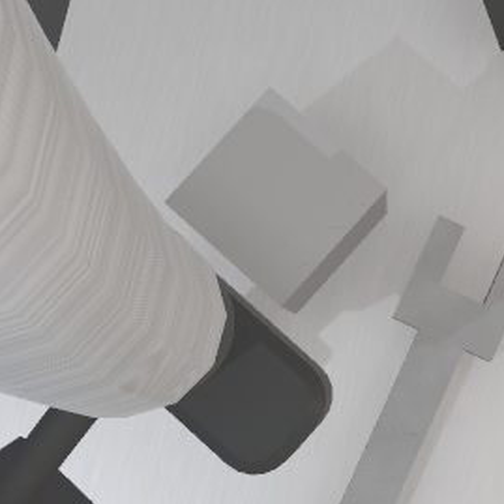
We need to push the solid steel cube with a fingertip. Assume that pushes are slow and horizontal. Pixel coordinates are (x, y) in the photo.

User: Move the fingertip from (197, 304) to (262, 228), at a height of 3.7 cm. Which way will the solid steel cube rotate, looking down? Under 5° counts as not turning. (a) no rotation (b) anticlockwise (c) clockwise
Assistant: a
